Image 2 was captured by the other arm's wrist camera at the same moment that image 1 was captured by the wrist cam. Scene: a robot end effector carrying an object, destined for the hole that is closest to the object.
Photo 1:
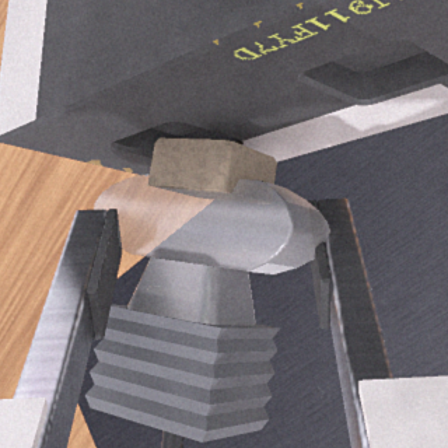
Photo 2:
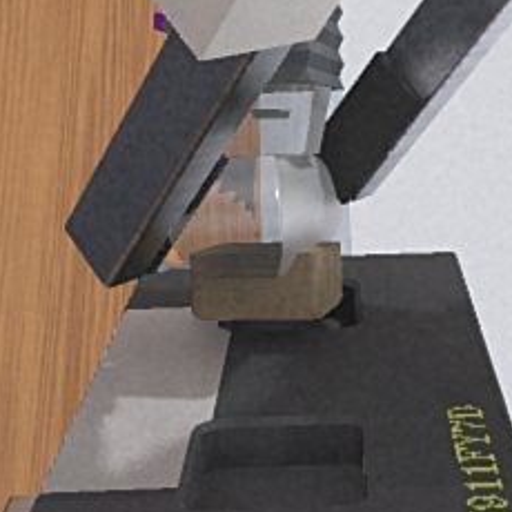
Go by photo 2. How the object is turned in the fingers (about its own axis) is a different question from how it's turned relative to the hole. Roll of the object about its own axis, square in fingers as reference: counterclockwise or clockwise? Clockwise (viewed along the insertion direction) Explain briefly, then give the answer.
Across its tip, its midline runs from (210, 311) to (330, 309)
Square in the fingers, that would run from (228, 306) to (314, 314)
So it's rolled about 33° counterclockwise
Answer: Counterclockwise
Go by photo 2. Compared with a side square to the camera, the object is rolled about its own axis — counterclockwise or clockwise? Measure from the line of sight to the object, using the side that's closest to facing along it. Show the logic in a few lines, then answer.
Across its tip, its midline runs from (210, 311) to (330, 309)
Square to the camera, that would run from (208, 313) to (331, 307)
So it's rolled about 13° clockwise
Answer: Clockwise
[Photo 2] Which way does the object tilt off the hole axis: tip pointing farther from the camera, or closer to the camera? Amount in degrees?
Closer, 13°
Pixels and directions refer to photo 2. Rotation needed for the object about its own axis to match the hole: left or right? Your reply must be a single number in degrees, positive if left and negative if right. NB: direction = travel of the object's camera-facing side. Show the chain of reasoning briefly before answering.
Across its tip, its midline runs from (210, 311) to (330, 309)
Matched to the hole, that would run from (208, 312) to (331, 308)
So it's rolled about 10° left
Answer: -10
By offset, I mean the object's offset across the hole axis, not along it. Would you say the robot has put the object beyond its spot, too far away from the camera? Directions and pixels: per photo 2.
No
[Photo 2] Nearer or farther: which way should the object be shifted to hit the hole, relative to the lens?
Farther
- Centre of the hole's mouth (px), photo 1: (177, 144)
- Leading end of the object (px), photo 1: (217, 148)
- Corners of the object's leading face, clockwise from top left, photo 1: (155, 137), (229, 140), (278, 158), (207, 155)
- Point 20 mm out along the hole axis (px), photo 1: (176, 237)
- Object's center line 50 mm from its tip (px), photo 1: (178, 406)
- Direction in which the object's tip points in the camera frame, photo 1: [0.13, -0.95, 0.27]
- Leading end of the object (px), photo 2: (270, 310)
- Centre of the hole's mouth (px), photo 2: (291, 303)
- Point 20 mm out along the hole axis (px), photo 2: (286, 183)
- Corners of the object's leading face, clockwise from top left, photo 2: (192, 320), (227, 302), (341, 301), (319, 319)
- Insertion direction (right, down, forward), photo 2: [0.02, 0.95, 0.32]
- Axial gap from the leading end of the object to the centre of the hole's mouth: 2.5 mm
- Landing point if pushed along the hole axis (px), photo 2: (271, 325)
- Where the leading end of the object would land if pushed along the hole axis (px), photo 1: (217, 137)
